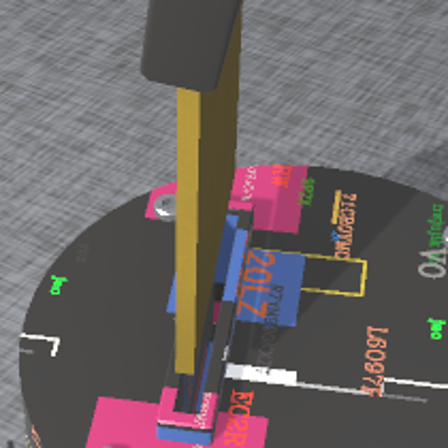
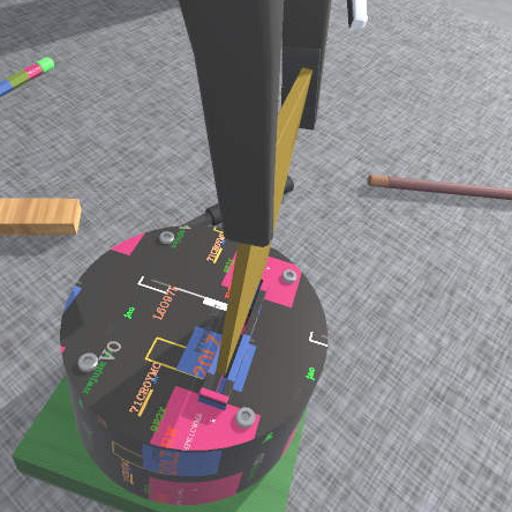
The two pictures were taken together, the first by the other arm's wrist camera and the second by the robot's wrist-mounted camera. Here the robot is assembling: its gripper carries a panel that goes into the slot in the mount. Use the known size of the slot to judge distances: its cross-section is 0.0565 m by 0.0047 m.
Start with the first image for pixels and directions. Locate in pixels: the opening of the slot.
(208, 304)

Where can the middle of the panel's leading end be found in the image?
(207, 268)

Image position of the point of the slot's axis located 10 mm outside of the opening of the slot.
(209, 268)

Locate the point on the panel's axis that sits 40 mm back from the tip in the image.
(211, 104)

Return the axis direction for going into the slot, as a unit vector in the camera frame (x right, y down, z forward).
[0.06, 0.66, 0.75]

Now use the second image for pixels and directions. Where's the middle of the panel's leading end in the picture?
(243, 312)

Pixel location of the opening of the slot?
(238, 328)

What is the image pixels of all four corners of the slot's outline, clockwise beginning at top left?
(252, 277), (262, 280), (221, 393), (209, 389)

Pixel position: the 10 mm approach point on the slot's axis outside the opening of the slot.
(242, 313)

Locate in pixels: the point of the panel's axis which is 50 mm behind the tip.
(263, 217)

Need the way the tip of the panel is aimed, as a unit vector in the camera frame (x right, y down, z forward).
[-0.15, 0.74, 0.65]

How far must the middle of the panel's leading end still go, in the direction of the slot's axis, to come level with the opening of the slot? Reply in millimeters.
10.4 mm

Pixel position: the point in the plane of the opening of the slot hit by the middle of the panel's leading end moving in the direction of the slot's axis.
(240, 328)

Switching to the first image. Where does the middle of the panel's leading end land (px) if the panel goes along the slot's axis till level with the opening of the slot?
(206, 305)

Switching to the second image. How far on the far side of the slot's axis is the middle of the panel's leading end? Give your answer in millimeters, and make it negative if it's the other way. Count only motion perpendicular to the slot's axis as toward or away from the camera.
0.2

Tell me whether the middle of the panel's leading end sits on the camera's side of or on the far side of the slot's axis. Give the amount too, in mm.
far side, 0.2 mm

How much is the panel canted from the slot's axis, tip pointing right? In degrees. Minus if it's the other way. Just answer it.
0

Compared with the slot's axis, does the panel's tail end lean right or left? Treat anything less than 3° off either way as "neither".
neither

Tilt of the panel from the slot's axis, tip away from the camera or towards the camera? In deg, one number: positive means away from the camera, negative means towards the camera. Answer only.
0

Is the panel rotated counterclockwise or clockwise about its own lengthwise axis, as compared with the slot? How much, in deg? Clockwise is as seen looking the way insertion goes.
0°

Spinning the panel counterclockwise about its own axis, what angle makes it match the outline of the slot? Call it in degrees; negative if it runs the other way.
0
